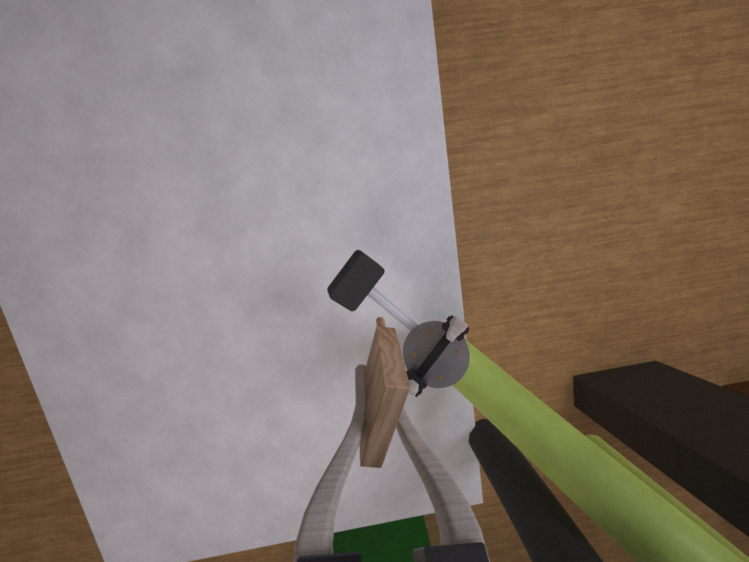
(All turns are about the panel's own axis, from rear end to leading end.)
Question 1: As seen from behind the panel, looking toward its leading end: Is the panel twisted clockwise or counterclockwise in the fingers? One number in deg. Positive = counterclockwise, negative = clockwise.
-11
